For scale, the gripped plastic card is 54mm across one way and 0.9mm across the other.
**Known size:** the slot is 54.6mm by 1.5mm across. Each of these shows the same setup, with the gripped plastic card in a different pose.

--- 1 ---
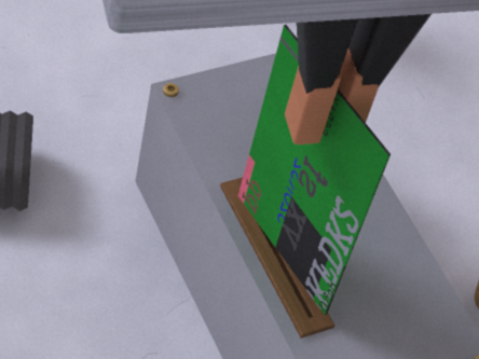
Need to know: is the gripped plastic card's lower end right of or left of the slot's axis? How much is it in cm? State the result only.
Right, 0.19 cm
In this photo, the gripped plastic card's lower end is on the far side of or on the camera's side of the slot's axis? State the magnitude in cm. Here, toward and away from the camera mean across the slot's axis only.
Camera's side, 0.18 cm
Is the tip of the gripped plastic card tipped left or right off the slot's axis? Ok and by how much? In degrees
0°
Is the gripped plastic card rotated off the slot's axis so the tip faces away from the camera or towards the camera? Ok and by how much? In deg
0°
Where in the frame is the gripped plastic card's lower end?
(281, 253)
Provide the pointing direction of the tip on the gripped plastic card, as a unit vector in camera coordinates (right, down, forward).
[-0.10, 0.57, 0.82]

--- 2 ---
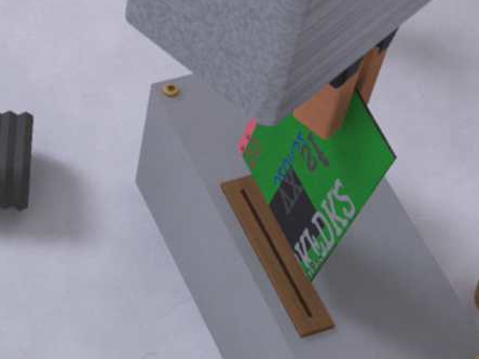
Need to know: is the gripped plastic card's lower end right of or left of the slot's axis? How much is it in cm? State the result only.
Left, 0.47 cm
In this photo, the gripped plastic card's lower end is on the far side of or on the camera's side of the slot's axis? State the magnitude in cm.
Far side, 0.64 cm
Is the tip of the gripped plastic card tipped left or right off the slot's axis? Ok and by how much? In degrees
Left, 6°
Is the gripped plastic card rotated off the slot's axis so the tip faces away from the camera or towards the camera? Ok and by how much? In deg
Away, 8°
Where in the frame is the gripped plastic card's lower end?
(273, 212)
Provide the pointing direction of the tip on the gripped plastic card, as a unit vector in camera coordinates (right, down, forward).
[-0.17, 0.43, 0.89]

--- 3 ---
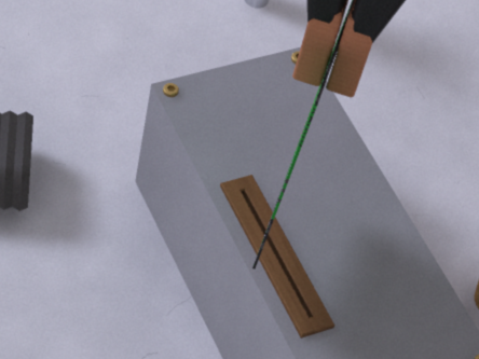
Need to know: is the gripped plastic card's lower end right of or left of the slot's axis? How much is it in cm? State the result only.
Left, 0.44 cm
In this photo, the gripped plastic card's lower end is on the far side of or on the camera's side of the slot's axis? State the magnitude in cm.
Far side, 0.19 cm
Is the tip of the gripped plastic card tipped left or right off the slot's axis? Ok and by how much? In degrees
Left, 2°
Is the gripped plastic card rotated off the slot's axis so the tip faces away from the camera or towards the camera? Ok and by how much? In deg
Away, 2°
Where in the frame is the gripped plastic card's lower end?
(277, 204)
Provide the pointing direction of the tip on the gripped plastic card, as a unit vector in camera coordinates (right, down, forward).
[-0.13, 0.53, 0.84]

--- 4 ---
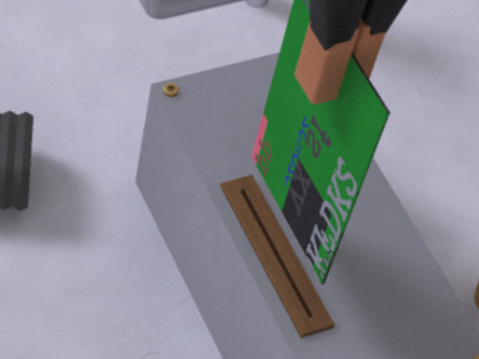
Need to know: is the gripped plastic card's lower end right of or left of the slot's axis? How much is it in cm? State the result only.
0.00 cm
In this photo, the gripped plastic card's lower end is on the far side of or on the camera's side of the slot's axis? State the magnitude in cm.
0.00 cm
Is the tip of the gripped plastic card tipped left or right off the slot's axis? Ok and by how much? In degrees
0°
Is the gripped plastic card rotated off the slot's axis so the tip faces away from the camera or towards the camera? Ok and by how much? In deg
0°
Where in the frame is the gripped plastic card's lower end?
(286, 219)
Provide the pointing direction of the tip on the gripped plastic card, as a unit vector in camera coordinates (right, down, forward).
[-0.10, 0.57, 0.82]

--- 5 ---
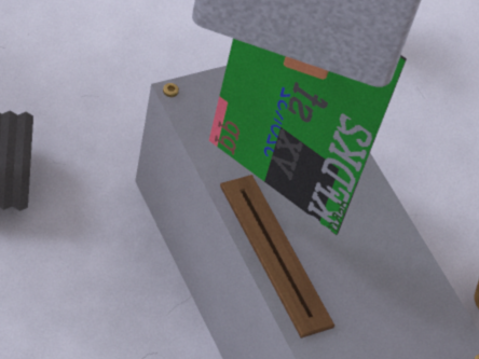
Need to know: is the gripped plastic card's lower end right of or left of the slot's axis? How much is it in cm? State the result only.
Left, 0.76 cm
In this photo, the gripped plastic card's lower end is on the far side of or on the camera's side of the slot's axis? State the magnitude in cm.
Far side, 0.76 cm
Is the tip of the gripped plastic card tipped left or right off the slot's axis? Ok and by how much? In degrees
0°
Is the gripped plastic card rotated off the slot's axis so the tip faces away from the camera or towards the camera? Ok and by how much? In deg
Away, 1°
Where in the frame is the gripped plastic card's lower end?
(272, 186)
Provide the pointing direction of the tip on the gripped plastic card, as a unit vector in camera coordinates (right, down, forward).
[-0.11, 0.56, 0.82]

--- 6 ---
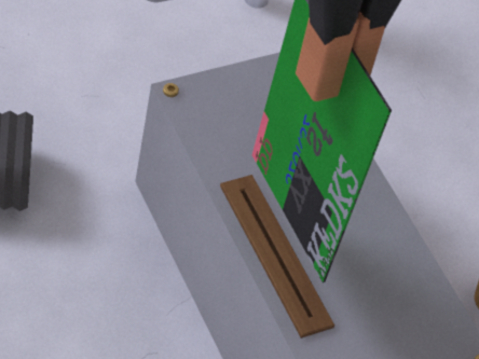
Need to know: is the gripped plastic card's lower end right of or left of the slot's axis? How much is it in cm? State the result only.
0.00 cm
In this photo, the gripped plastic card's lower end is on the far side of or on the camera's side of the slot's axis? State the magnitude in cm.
Far side, 0.01 cm
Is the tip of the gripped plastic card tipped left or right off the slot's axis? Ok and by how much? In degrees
0°
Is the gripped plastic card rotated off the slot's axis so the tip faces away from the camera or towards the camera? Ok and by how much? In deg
0°
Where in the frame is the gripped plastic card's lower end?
(287, 217)
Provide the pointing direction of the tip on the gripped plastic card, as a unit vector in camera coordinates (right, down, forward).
[-0.10, 0.57, 0.82]

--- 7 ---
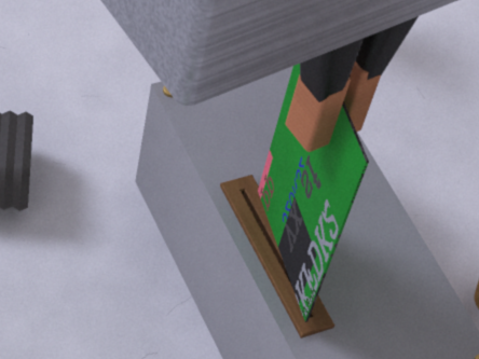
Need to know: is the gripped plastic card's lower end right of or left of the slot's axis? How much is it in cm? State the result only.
Right, 0.21 cm
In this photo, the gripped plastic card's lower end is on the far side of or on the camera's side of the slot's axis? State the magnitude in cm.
Camera's side, 0.28 cm
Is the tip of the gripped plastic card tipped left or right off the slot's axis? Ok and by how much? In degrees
0°
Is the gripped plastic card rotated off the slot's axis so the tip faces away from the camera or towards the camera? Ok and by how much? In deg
0°
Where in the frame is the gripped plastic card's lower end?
(281, 254)
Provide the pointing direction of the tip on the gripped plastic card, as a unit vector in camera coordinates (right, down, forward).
[-0.10, 0.57, 0.82]

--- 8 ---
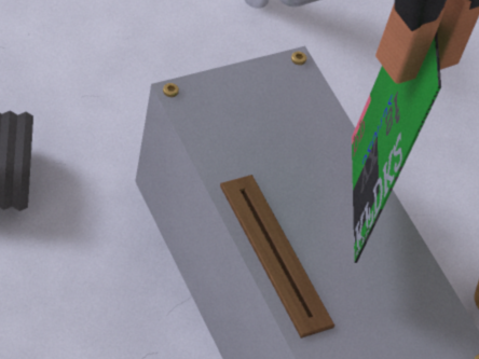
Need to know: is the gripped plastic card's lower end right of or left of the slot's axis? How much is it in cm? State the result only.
Right, 1.87 cm
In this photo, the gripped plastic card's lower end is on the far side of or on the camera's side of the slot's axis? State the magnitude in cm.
Far side, 2.03 cm
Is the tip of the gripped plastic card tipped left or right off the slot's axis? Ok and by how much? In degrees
Left, 2°
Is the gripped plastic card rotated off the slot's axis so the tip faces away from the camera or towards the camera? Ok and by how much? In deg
Towards, 2°
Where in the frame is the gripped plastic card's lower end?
(353, 198)
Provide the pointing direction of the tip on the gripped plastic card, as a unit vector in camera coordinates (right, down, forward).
[-0.15, 0.58, 0.80]
